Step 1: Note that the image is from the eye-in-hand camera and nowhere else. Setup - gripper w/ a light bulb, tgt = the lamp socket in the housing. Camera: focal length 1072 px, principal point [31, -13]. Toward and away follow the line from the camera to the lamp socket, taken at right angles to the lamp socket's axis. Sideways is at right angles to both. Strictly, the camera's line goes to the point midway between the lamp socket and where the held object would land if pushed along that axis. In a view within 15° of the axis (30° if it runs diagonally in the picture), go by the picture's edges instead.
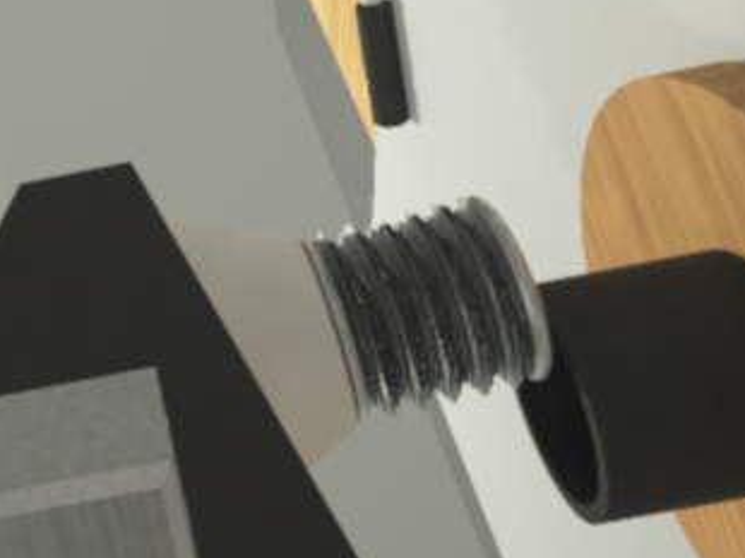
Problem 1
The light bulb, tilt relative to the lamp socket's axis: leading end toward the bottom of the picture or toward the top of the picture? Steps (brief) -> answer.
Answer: Leading end at [510, 283]
30 mm back along its center line: [295, 337]
If it were straight, that would be at [293, 325]
The difference has a component of 12.1 px toward the bottom of the picture
At about 7.68 px/mm, that's 12.1 / 7.68 = 1.6 mm
Its rear end leans asin(1.6 / 30) = 3° that way, so its leading end points toward the top of the picture
Final answer: up

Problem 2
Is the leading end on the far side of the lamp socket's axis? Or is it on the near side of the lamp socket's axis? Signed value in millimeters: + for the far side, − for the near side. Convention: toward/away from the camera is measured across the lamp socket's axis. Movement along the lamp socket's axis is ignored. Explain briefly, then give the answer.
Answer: Leading end at [510, 283], lamp socket at [549, 401]
Gap along the axis ≈ 3.1 mm
Pushed straight in, it lands at [532, 279]
Its miss has a component of 24.1 px to the near side
Scale that way ≈ 2.24 px/mm
Offset = 24.1 / 2.24 = 10.8 mm
Final answer: -10.8

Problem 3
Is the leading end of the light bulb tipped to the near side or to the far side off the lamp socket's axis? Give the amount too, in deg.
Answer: near side, 2°
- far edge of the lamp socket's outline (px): [521, 402]
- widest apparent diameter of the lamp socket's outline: 215 px
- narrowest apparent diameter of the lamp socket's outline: 57 px
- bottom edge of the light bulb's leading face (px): [545, 372]
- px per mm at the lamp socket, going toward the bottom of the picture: 7.9
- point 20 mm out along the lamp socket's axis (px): [407, 428]
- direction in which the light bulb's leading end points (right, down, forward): [0.96, -0.27, -0.08]
